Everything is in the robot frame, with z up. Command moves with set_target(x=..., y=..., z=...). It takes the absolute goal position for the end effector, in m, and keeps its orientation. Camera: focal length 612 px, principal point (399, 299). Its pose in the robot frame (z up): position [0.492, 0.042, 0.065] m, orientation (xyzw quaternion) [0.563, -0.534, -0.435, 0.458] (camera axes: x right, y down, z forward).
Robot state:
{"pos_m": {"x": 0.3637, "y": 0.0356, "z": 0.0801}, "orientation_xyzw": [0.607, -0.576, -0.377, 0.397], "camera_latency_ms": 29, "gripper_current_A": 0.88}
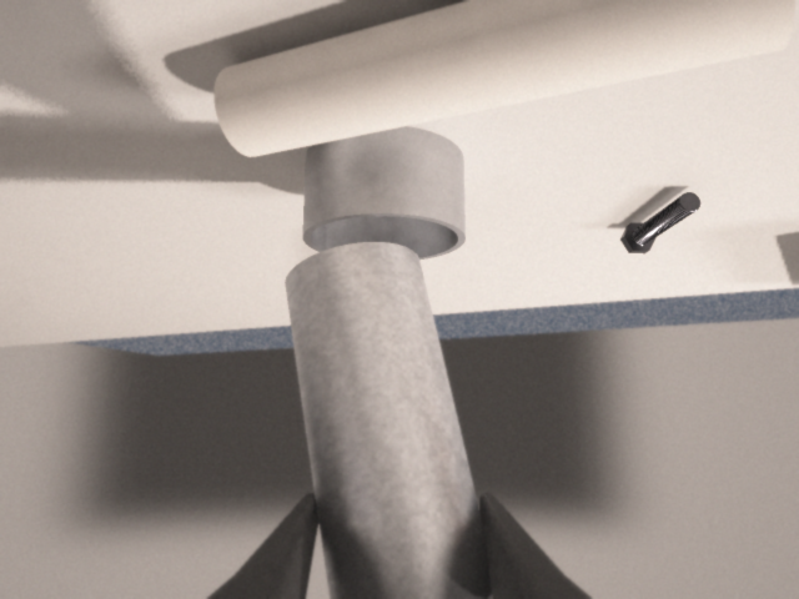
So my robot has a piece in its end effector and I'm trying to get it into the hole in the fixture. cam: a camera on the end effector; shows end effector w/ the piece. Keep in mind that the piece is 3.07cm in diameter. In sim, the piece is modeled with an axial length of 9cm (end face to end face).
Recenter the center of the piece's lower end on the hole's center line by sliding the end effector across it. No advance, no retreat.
set_target(x=0.3557, y=0.0284, z=0.0801)
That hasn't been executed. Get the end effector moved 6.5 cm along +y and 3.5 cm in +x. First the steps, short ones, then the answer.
Now at {"x": 0.3637, "y": 0.0356, "z": 0.0801}
Move by {"x": 0.0350, "y": 0.0650, "z": 0.0000}
x: 0.3637 + 0.0350 = 0.3987
y: 0.0356 + 0.0650 = 0.1006
z: 0.0801 + 0.0000 = 0.0801
=> set_target(x=0.3987, y=0.1006, z=0.0801)
